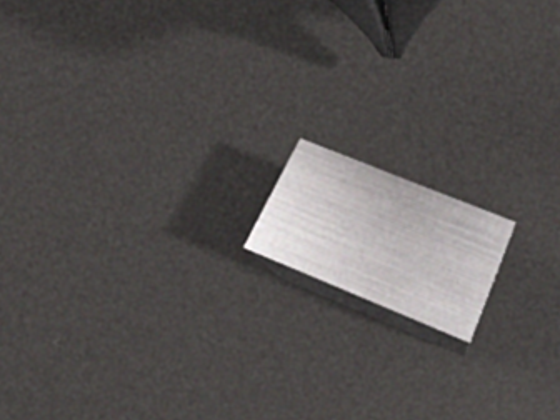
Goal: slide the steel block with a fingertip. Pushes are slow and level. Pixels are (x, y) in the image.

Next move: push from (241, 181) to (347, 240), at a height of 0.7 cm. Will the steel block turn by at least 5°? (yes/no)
no
